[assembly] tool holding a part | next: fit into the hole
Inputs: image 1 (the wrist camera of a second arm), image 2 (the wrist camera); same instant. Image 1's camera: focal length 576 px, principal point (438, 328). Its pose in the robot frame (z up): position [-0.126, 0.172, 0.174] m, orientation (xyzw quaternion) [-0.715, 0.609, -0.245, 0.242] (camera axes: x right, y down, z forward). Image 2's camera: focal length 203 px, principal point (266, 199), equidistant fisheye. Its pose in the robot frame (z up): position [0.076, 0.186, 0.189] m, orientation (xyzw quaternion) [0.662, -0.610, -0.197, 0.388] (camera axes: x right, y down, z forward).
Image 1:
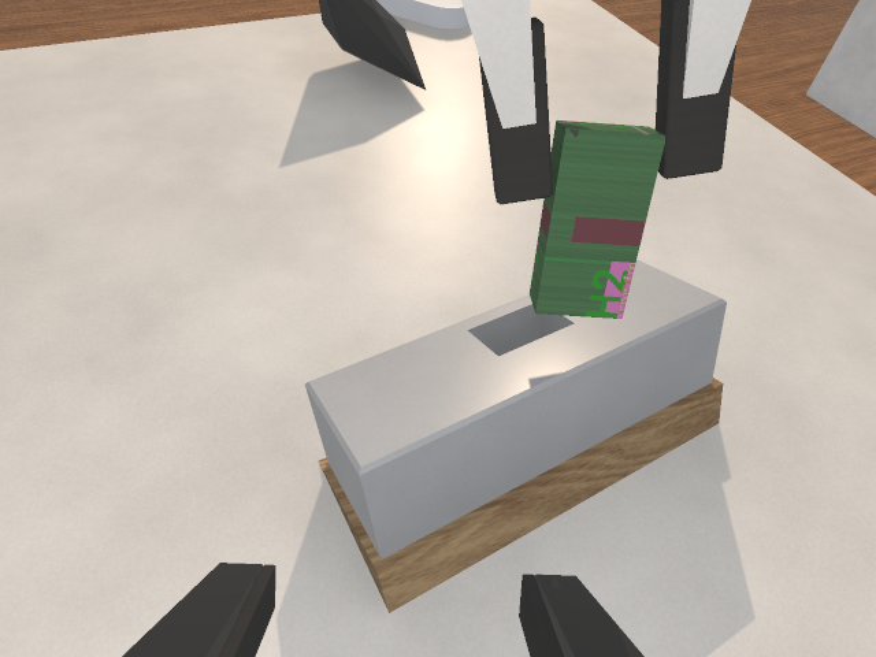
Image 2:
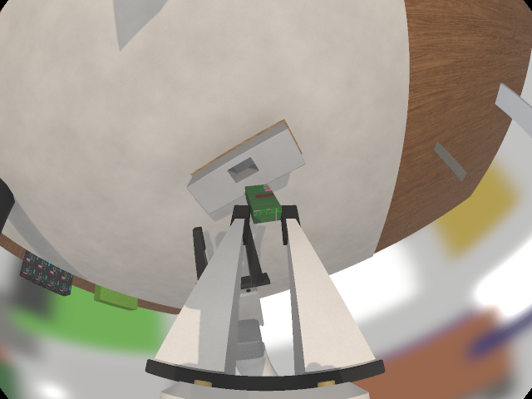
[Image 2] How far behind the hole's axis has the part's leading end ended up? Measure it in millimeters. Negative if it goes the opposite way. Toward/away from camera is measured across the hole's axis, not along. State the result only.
11.6

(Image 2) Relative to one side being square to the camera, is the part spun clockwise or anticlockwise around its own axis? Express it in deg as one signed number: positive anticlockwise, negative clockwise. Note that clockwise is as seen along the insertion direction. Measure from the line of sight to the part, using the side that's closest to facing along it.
-20

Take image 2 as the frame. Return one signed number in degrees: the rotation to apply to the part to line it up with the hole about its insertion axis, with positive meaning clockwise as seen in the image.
-29

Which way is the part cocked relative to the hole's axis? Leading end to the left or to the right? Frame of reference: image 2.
left

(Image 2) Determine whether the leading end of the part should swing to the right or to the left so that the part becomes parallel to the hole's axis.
right

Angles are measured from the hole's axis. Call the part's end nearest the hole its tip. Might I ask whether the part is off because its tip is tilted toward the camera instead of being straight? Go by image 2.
No
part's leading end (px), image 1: (574, 306)
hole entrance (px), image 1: (520, 326)
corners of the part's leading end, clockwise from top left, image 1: (529, 294), (610, 299), (622, 319), (535, 313)
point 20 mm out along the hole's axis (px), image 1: (517, 253)
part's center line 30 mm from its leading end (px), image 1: (601, 166)
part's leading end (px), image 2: (256, 190)
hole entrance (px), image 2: (243, 170)
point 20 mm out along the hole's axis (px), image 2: (241, 182)
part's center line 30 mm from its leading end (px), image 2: (265, 210)
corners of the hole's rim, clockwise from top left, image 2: (226, 170), (250, 156), (259, 170), (236, 183)
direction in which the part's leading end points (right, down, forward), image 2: [-0.23, -0.46, 0.86]
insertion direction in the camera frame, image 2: [-0.05, -0.55, 0.83]
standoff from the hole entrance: 12.2 mm
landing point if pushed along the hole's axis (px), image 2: (256, 183)
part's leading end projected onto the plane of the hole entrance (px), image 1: (573, 352)

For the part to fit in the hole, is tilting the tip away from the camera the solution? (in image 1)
Yes

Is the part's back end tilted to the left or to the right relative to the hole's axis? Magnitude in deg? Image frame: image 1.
right, 9°

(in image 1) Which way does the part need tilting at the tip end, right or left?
Right
